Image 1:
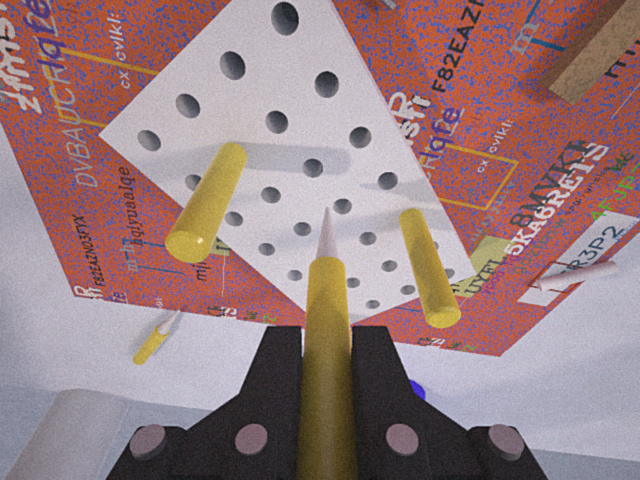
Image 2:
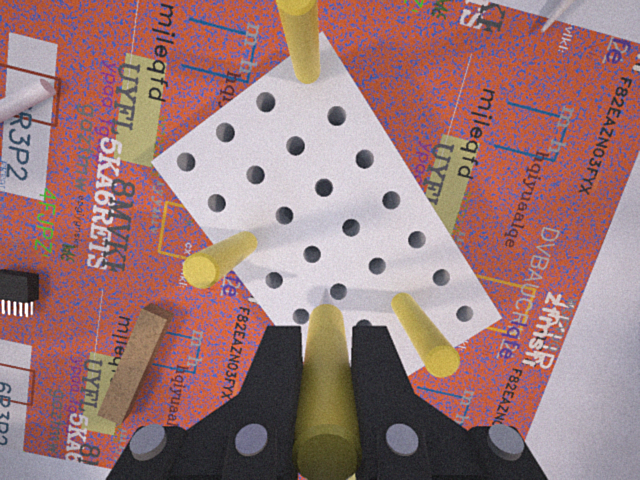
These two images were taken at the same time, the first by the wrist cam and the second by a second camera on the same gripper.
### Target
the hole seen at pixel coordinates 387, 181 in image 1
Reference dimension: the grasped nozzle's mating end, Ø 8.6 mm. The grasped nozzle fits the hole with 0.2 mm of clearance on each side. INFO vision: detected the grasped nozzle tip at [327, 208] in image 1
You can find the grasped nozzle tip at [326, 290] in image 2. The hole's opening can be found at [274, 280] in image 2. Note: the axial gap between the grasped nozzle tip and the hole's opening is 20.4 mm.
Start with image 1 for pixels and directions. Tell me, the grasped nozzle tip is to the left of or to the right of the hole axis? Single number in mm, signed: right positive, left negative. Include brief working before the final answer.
Tip at [327, 208], hole at [387, 181]
Gap along the axis ≈ 20.4 mm
Pushed straight in, it lands at [327, 182]
Its miss has a component of 60.0 px left
Scale that way ≈ 2.27 px/mm
Offset = 60.0 / 2.27 = 26.4 mm
Answer: -26.4

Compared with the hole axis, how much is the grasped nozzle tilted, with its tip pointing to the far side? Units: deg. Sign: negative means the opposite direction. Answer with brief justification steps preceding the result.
If it were straight, the grasped nozzle would be seen about 34° from end-on
It's seen about 34° from end-on
Its rear end leans 34 - 34 = 0°
Answer: 0
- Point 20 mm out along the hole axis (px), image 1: [394, 206]
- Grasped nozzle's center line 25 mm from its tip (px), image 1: [327, 250]
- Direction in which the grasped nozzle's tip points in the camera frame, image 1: [0.00, -0.66, 0.75]
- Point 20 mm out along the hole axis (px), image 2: [267, 292]
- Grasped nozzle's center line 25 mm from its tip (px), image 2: [326, 310]
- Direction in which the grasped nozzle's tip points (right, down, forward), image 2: [0.00, -0.18, 0.98]
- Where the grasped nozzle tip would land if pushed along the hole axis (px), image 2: [326, 278]

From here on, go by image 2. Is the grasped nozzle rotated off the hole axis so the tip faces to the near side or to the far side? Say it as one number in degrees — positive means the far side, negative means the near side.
0
